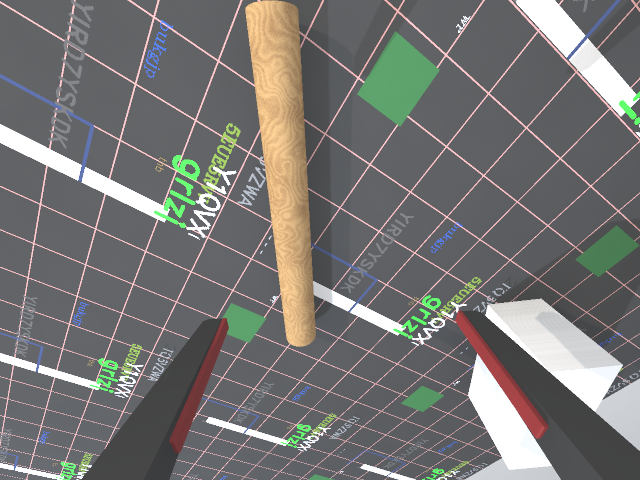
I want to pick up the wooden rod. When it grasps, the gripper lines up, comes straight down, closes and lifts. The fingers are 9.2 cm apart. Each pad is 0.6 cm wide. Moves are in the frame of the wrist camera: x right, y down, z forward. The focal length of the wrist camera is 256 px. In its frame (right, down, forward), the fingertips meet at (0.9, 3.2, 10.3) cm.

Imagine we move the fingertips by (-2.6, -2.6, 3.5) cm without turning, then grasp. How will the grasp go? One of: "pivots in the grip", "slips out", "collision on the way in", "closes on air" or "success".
closes on air

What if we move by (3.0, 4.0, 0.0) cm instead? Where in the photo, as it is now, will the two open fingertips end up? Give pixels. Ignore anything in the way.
(303, 423) and (530, 414)

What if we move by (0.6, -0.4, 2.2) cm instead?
(256, 300) and (444, 294)

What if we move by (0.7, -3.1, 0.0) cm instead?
(245, 246) and (473, 239)

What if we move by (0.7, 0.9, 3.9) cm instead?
(265, 315) and (431, 310)

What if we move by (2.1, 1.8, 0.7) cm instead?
(282, 359) and (494, 351)

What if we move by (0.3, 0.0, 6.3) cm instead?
(267, 290) and (409, 286)

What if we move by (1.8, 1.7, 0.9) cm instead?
(277, 355) and (485, 348)
